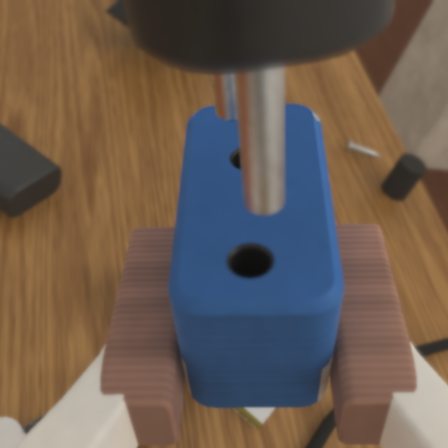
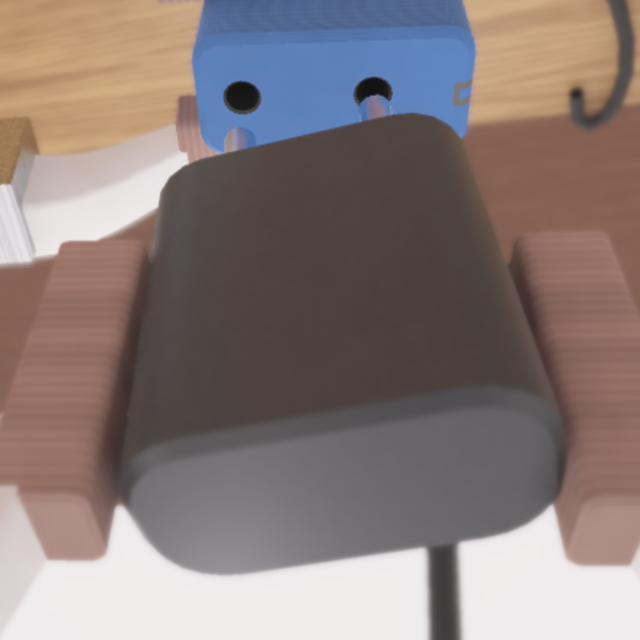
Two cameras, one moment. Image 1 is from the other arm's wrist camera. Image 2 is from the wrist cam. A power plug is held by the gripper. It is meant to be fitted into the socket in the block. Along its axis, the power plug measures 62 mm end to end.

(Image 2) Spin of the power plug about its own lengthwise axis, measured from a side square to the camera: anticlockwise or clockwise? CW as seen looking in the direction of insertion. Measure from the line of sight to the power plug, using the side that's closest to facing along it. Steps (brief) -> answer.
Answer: Across its leading end, its midline runs from (226, 142) to (389, 104)
Square to the camera, that would run from (223, 132) to (390, 114)
So it's rolled about 8° anticlockwise
Answer: Anticlockwise
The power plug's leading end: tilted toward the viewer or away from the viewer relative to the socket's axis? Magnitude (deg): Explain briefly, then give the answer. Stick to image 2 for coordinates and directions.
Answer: If it were straight, the power plug would be seen about 32° from end-on
It's seen about 30° from end-on
Its back end leans 32 - 30 = 2° toward the viewer, so its leading end points away from the viewer
Answer: 2 degrees away
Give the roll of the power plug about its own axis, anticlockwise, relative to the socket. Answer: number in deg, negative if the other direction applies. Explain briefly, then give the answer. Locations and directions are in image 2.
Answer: Across its leading end, its midline runs from (226, 142) to (389, 104)
Matched to the socket, that would run from (223, 128) to (390, 118)
So it's rolled about 11° anticlockwise
Answer: +11
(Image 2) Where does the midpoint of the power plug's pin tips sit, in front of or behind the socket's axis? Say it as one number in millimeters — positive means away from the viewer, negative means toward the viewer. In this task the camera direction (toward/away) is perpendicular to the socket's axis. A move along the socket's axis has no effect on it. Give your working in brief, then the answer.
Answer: Image 2: leading end at (306, 123), socket at (307, 96)
Image 1: leading end at (247, 155), socket at (249, 204)
Let g be the gap along the axis, d the offset away from image 2's camera, and s the offset to the right in image 2
s ≈ 0.0 mm
In image 2 it looks 3.7 mm out along the axis: 0.5 g + 0.86 d = 3.7
In image 1 it looks 5.7 mm out along the axis: 0.74 g - 0.04 d + 0.67 s = 5.7
Solving: g = 7.7 mm, d = -0.2 mm
Answer: -0.2
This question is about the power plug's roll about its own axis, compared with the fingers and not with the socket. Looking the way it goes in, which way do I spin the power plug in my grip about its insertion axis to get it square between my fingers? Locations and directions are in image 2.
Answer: Clockwise
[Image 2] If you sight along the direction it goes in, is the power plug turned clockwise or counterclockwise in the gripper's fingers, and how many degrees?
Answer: Counterclockwise, 11 degrees
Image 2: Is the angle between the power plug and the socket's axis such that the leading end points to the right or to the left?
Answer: Left
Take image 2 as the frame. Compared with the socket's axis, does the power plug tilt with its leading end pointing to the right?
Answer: No
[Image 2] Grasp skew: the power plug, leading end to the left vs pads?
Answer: Yes
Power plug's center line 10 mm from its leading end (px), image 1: (242, 74)
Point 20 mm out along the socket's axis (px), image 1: (246, 56)
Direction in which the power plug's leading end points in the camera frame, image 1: [0.06, 0.69, 0.72]
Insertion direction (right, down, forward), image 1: [0.03, 0.65, 0.76]
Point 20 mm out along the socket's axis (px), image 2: (305, 176)
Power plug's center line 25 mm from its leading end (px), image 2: (317, 232)
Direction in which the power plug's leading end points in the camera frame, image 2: [-0.01, -0.66, 0.75]
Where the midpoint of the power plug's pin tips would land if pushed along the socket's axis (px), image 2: (307, 94)
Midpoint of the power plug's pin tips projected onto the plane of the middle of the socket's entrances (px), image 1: (248, 204)
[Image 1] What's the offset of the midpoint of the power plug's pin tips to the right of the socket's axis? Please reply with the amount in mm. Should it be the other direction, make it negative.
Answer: -0.2
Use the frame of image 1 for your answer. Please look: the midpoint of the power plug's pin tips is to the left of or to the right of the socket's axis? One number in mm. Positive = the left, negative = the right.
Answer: +0.2
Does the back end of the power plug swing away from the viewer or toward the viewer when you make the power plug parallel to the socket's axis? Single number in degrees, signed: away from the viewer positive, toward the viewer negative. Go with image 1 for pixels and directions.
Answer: -3
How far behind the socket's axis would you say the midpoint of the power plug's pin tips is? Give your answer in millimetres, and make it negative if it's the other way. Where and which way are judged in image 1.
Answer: 0.0
